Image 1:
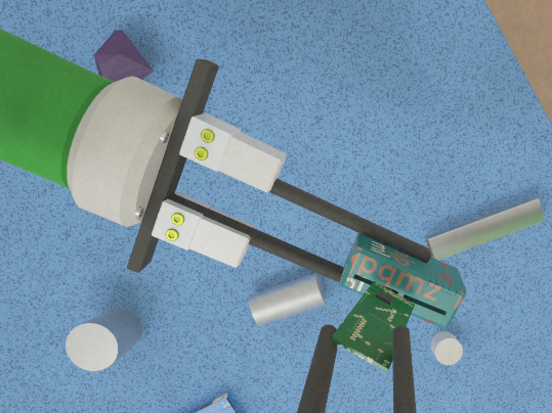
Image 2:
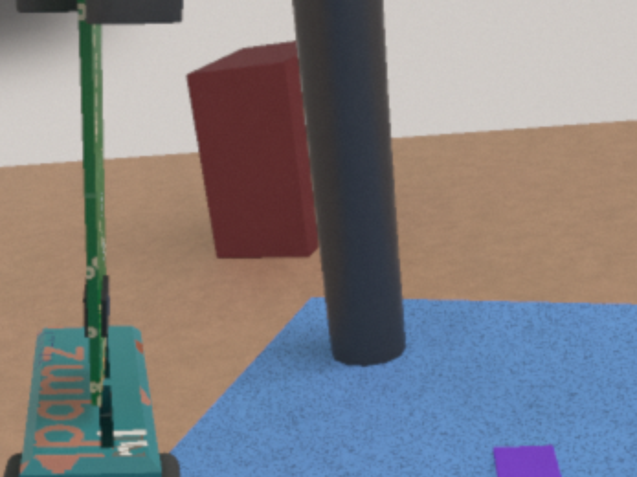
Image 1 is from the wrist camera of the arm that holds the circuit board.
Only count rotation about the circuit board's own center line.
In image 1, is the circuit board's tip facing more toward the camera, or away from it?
away
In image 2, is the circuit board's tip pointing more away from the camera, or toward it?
away
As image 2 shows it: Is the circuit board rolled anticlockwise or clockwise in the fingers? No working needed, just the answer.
clockwise
